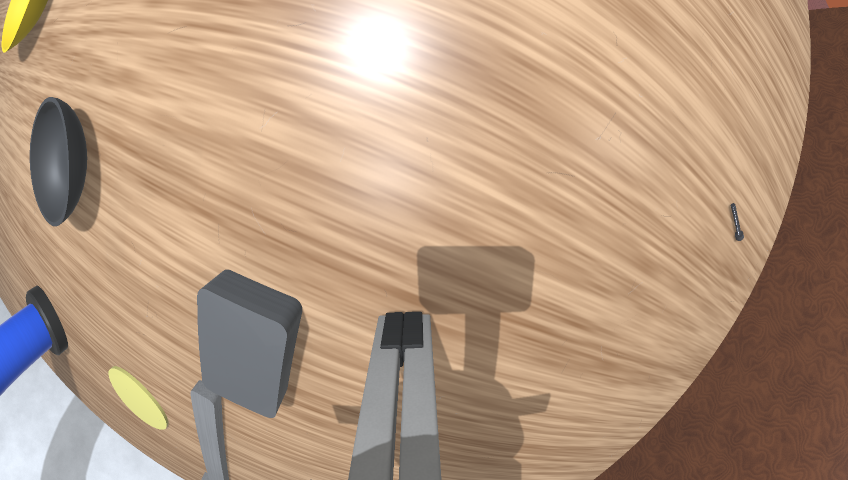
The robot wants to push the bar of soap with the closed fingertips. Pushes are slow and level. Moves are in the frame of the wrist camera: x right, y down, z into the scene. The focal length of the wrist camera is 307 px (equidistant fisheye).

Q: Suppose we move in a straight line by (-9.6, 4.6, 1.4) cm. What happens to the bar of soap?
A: It slides, and turns clockwise by about 30° (seen from above).

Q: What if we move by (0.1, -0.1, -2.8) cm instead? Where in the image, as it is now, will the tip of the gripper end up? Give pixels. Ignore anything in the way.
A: (402, 336)
